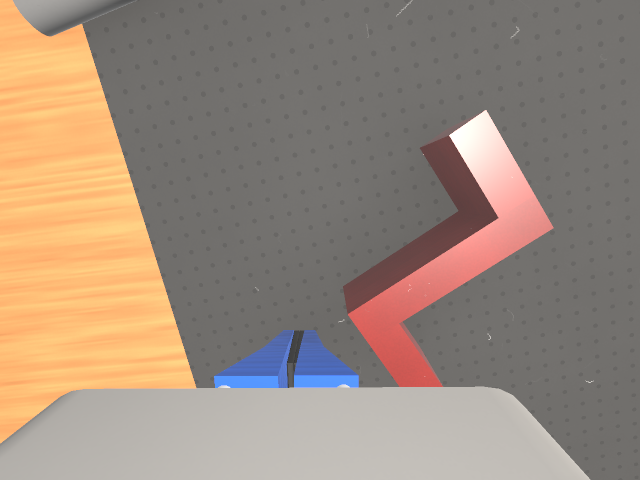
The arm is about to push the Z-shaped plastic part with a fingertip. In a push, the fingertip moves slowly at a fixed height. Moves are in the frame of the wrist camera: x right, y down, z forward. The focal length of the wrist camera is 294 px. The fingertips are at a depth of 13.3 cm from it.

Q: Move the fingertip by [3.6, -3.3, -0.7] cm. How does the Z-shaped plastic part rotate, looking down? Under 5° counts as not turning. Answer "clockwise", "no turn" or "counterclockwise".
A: clockwise

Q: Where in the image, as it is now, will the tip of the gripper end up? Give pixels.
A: [382, 273]
